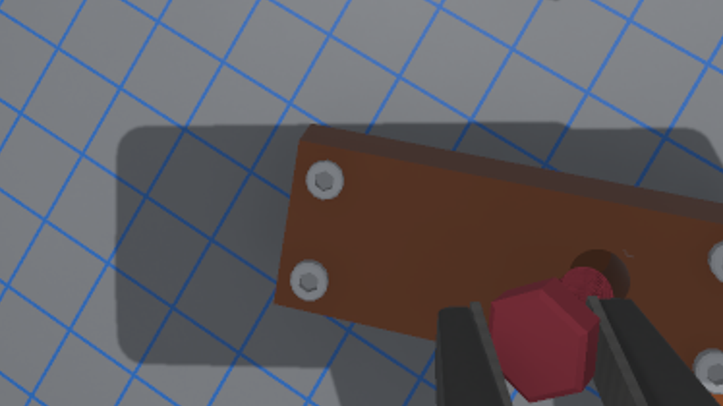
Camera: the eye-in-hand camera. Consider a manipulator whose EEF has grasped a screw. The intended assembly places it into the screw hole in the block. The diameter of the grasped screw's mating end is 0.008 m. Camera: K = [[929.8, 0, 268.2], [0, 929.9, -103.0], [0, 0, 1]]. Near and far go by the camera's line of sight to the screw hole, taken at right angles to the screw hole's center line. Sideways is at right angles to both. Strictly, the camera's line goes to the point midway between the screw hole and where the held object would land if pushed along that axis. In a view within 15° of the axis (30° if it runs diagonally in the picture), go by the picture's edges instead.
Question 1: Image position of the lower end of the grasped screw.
[587, 292]
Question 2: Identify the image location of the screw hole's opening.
[599, 279]
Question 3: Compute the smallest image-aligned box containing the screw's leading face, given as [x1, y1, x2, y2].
[562, 266, 613, 318]
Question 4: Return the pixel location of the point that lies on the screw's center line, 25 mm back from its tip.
[543, 337]
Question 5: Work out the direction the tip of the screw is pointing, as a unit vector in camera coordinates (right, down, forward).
[0.52, 0.12, 0.84]
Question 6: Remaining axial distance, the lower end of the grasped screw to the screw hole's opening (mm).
7.2 mm
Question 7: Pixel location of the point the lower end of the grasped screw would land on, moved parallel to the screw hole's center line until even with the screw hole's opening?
[580, 276]
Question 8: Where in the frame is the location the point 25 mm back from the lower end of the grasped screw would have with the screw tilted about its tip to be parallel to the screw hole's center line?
[621, 361]
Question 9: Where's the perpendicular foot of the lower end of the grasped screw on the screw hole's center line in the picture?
[607, 295]
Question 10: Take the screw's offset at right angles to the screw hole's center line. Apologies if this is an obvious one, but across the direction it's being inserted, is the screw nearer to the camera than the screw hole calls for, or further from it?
nearer
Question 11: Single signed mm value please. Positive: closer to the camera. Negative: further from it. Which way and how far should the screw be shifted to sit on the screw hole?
-1.5
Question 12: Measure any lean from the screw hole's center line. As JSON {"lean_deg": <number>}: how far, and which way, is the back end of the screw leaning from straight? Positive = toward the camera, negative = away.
{"lean_deg": 14}
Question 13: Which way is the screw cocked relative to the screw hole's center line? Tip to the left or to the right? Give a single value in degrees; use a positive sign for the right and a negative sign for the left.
18
